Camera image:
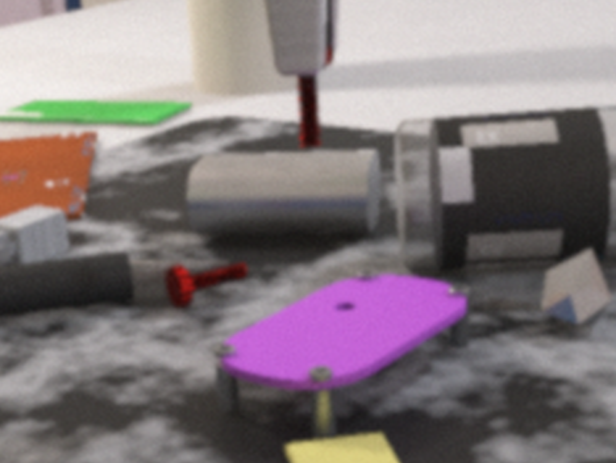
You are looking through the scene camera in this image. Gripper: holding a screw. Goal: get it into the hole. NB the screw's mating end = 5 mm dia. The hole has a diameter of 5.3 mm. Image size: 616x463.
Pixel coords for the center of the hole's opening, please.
(344, 306)
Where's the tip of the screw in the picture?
(310, 145)
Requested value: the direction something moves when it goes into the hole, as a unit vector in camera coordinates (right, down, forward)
[0.10, 0.94, 0.33]
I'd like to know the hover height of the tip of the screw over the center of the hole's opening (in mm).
40.3 mm
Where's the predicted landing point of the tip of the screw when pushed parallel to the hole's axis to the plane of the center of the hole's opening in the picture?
(319, 307)
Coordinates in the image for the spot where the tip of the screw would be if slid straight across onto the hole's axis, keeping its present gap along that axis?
(336, 143)
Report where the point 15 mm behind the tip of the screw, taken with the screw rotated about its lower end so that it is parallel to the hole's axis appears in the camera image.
(307, 81)
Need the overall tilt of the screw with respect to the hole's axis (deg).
0°
